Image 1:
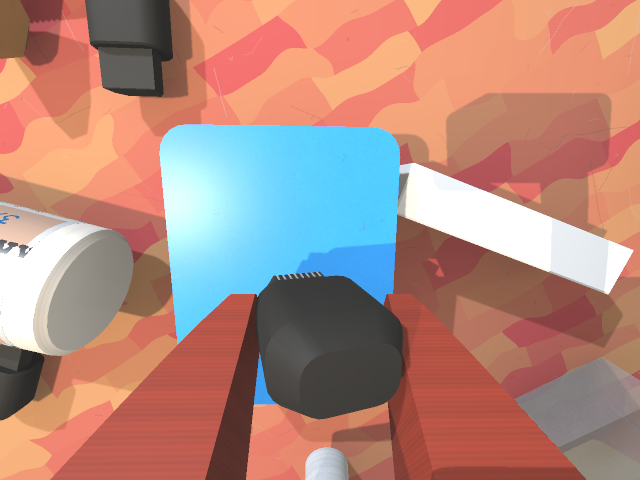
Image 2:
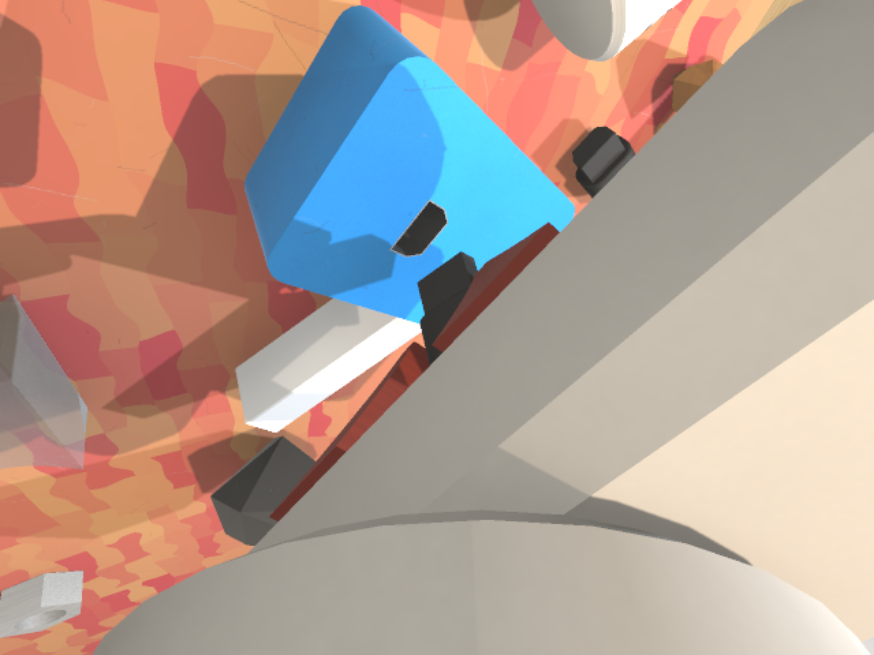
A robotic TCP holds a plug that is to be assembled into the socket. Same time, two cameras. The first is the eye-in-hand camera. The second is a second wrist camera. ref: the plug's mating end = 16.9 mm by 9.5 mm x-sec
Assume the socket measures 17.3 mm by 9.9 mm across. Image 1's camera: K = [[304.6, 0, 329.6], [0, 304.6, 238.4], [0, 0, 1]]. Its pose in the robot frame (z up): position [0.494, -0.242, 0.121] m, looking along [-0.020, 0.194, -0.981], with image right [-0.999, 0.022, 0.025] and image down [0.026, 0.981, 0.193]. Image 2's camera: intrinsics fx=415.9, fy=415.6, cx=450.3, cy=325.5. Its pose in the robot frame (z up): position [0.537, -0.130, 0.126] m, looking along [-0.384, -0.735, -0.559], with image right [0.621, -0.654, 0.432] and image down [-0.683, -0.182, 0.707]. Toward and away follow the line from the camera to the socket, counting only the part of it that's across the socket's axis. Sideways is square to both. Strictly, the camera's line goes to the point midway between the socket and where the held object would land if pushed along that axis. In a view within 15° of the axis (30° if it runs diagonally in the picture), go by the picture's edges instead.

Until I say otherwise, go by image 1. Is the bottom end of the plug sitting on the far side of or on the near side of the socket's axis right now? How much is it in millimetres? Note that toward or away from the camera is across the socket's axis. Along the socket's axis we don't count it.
Near side, 8.6 mm
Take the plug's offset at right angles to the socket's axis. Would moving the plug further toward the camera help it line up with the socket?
No
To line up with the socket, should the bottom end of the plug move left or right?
Left
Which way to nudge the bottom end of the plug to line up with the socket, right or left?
Left
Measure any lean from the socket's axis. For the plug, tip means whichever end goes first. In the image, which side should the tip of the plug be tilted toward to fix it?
Right
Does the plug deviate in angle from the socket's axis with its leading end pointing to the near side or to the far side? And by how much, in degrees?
Far side, 5°
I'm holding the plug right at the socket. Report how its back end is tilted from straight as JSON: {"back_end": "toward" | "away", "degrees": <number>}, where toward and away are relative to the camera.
{"back_end": "toward", "degrees": 5}
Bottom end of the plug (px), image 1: (297, 291)
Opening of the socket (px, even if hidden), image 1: (289, 304)
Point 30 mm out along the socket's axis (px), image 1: (273, 366)
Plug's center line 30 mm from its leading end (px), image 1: (335, 353)
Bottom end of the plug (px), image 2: (448, 271)
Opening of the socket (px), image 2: (422, 232)
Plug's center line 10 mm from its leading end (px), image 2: (457, 301)
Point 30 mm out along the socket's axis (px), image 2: (470, 304)
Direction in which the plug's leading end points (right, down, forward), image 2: [-0.23, -0.87, 0.43]
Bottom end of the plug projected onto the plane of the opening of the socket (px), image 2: (434, 250)
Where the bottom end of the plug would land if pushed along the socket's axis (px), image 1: (300, 278)
